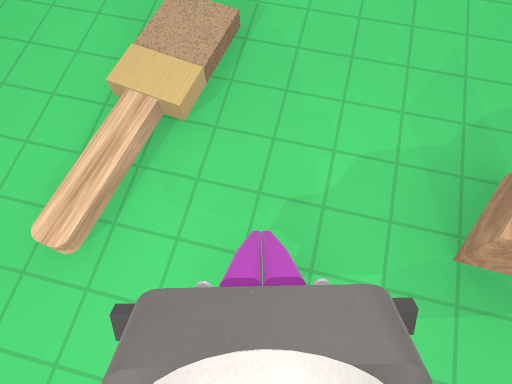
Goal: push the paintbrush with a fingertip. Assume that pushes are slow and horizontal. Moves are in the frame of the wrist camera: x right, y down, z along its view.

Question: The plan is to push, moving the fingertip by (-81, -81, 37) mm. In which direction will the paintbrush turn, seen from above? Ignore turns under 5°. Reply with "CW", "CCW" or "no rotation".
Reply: CW

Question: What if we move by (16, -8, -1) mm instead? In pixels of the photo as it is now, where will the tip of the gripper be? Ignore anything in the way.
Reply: (298, 217)

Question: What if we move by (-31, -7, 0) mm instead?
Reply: (189, 217)

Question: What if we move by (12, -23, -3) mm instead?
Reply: (290, 181)
